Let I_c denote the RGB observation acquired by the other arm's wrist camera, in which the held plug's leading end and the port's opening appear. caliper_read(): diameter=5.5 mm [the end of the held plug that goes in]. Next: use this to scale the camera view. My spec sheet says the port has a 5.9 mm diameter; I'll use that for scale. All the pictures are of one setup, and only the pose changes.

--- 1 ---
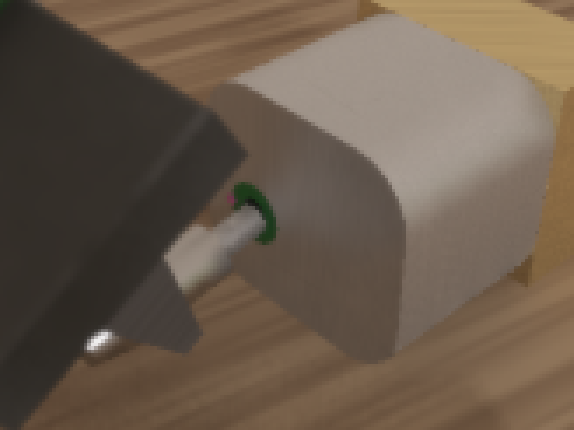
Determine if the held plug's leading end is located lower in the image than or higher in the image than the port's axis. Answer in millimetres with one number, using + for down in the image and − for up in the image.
1
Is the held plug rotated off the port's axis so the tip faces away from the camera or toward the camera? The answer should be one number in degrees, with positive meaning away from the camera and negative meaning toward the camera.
-3
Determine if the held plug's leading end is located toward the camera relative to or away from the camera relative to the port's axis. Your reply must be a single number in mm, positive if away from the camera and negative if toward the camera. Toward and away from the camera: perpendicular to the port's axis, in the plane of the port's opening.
-1
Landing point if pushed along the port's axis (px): (258, 215)
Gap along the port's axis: 0 mm

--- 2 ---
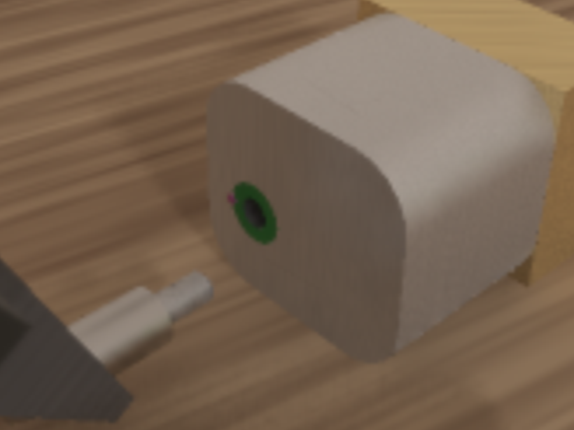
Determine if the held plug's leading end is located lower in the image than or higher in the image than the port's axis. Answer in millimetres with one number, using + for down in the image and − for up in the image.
6
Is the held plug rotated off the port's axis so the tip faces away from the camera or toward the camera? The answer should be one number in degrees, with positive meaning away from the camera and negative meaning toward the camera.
2
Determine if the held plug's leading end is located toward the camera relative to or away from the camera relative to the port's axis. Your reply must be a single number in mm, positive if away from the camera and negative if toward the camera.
-1
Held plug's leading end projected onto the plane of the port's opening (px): (276, 243)
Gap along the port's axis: 16 mm

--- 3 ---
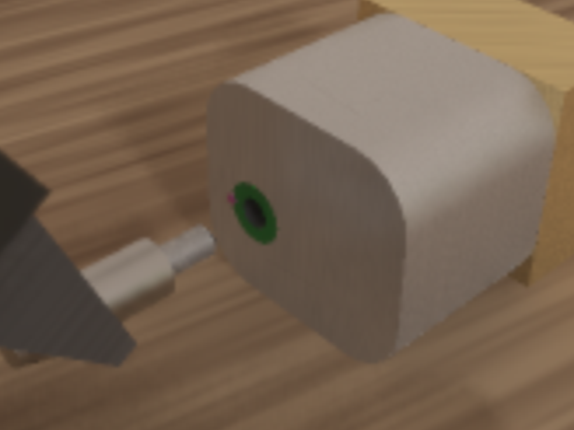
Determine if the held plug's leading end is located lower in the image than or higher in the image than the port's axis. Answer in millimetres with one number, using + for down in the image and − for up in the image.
0
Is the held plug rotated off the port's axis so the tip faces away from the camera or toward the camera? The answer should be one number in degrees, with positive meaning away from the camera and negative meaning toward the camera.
0
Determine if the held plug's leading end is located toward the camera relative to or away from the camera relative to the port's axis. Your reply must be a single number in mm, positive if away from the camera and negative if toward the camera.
0
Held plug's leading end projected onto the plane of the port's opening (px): (254, 213)
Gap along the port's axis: 10 mm

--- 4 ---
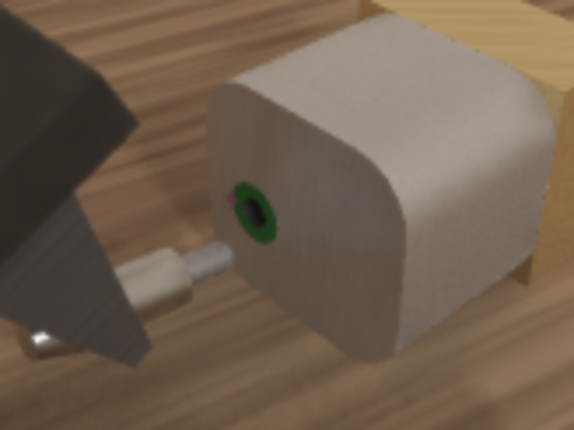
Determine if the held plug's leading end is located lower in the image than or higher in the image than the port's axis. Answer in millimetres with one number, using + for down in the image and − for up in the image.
4
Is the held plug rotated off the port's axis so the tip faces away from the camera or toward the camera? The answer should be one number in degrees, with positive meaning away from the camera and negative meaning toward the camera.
2
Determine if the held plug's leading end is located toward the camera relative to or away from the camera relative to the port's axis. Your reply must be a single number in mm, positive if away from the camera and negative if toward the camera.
4
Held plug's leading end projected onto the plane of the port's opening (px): (255, 237)
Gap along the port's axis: 6 mm

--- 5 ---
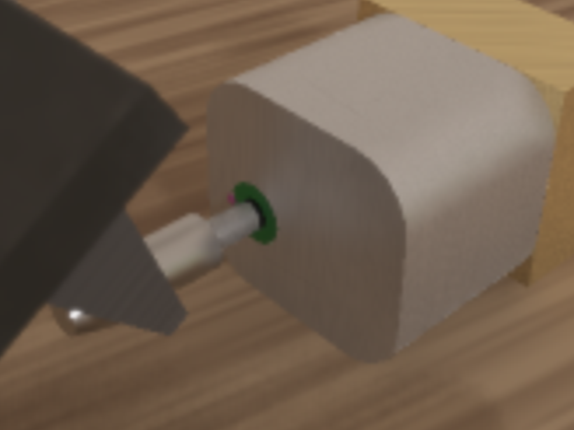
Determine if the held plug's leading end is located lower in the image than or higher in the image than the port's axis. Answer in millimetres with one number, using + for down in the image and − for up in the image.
0
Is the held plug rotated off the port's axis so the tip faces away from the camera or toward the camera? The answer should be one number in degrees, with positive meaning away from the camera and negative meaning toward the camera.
0
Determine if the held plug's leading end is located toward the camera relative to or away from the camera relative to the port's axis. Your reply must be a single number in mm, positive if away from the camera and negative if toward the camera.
0
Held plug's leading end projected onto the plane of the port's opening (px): (254, 213)
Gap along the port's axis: 1 mm

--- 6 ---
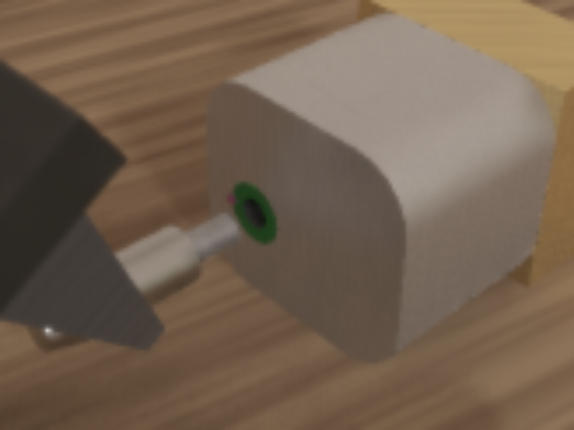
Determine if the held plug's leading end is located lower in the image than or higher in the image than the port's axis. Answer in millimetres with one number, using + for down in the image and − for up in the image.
0
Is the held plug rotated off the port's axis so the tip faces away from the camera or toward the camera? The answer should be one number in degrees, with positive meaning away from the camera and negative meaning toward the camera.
0
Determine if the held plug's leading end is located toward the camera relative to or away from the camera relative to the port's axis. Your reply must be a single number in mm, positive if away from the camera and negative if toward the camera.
0
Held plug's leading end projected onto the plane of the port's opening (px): (254, 213)
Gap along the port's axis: 5 mm

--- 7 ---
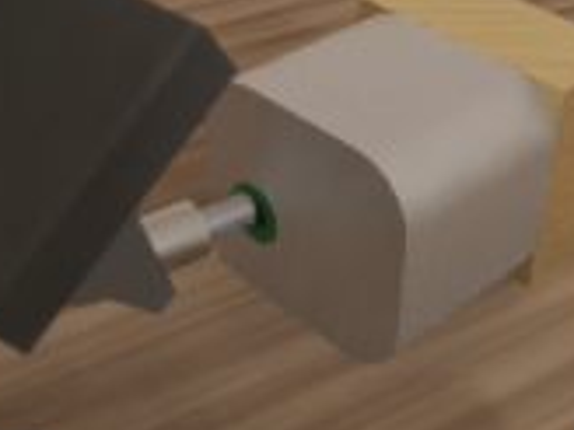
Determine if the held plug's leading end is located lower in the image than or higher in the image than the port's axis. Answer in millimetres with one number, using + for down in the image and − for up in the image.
-1
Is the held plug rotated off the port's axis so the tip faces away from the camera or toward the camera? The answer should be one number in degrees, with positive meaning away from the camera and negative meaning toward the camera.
-5
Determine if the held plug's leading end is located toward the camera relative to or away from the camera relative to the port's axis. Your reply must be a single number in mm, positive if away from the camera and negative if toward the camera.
-1
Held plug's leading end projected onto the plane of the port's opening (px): (254, 204)
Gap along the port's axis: 1 mm

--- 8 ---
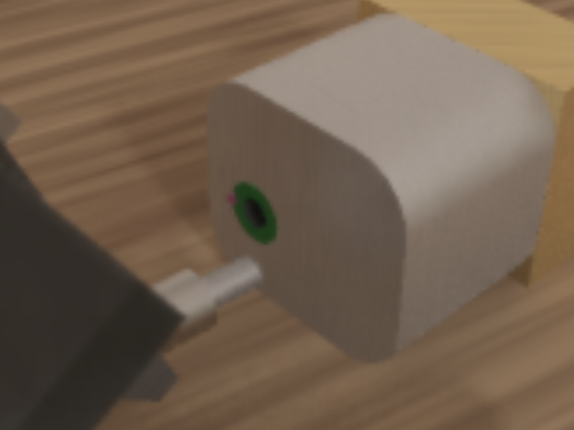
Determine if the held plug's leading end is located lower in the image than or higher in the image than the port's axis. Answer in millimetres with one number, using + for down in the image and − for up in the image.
8
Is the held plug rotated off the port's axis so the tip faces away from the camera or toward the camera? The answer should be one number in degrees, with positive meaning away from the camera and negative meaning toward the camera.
-4
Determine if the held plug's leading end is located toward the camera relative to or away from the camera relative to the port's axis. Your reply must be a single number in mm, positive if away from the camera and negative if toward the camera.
-7
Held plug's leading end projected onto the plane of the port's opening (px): (298, 243)
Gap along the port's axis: 10 mm
